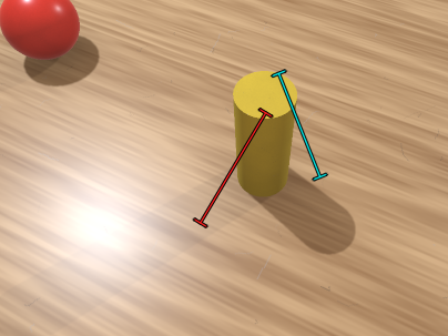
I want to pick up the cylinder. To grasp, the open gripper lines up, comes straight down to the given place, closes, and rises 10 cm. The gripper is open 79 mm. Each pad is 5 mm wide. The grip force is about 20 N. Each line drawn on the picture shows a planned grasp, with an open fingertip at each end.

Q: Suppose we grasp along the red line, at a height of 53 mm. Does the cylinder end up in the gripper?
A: No
